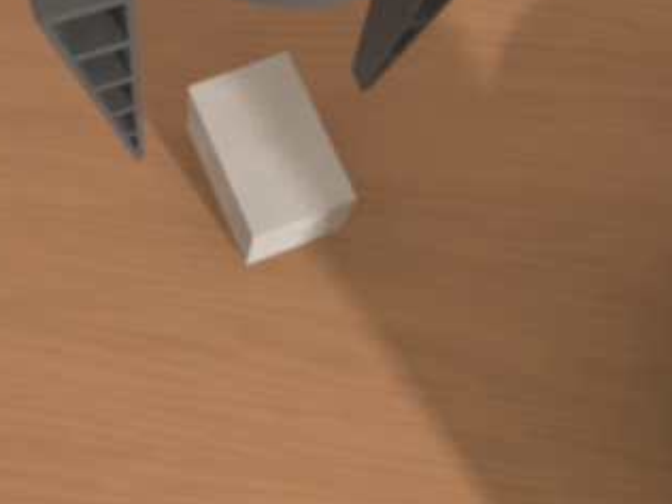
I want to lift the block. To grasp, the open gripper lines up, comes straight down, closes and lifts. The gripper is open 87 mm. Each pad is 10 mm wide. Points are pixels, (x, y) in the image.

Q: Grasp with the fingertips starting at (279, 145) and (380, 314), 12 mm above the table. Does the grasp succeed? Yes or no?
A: No
